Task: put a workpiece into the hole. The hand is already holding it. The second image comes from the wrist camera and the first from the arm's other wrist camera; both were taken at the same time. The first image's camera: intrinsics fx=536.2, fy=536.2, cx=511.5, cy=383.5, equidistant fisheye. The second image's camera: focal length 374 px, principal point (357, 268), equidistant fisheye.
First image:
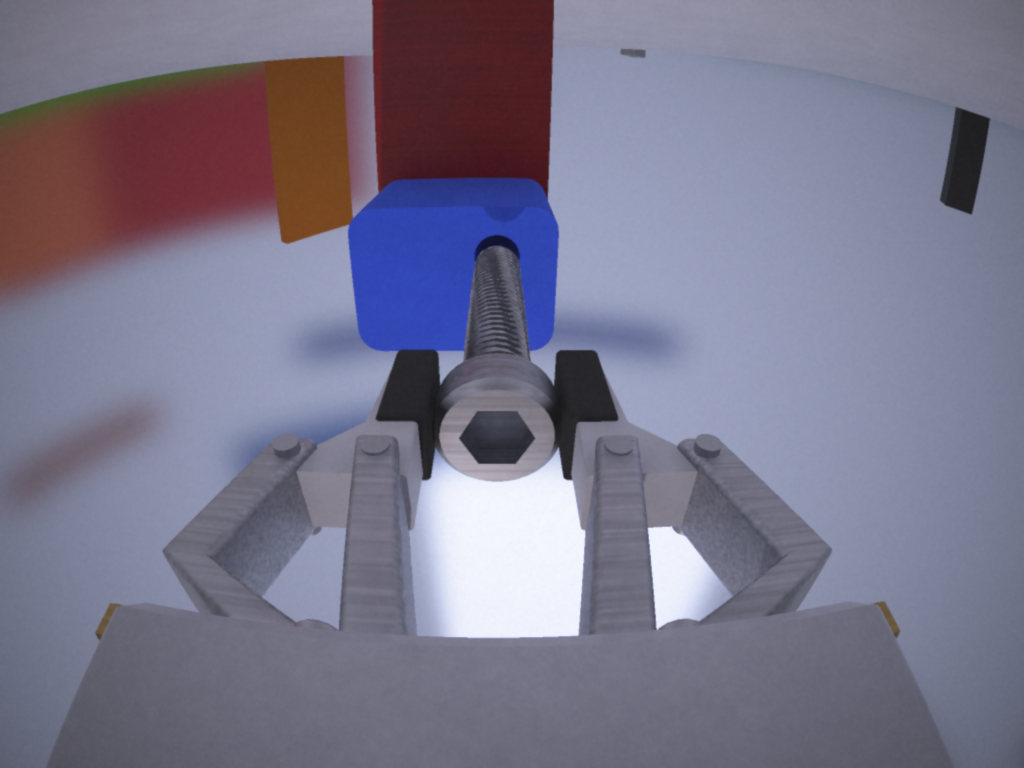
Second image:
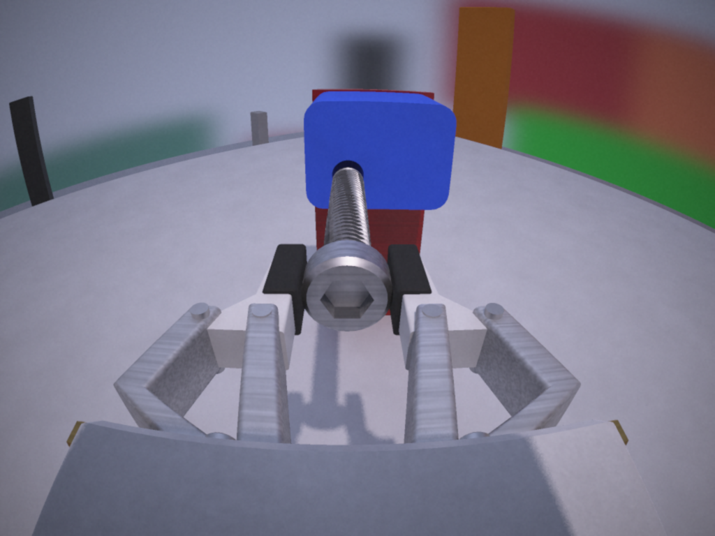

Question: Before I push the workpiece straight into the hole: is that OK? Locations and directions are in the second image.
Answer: Yes. It's lined up and straight, so slide it straight in.
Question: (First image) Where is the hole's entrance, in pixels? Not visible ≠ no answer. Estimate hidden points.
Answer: (497, 256)
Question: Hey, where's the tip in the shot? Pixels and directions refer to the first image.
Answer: (497, 266)
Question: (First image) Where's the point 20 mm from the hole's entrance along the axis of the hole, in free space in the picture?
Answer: (496, 275)
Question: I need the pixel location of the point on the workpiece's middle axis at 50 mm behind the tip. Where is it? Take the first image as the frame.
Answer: (496, 328)
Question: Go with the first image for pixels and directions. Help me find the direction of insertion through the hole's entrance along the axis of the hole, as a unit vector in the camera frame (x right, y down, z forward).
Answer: [-0.02, -0.52, 0.85]
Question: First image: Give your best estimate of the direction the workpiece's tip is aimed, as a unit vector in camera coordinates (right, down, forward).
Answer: [-0.02, -0.52, 0.85]
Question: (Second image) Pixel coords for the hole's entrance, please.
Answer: (347, 175)
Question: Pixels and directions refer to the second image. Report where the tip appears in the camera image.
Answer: (347, 182)
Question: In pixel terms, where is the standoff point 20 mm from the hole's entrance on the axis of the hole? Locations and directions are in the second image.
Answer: (347, 188)
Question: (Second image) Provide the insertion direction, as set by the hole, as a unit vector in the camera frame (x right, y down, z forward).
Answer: [-0.02, -0.52, 0.85]
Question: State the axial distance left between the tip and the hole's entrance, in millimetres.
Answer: 11 mm
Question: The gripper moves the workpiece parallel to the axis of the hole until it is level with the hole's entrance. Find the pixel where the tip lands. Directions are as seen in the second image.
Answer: (347, 175)
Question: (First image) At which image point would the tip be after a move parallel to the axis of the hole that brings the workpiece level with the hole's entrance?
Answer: (497, 256)
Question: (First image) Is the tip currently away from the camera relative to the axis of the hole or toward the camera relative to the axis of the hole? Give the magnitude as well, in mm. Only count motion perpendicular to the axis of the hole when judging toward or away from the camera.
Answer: 0 mm
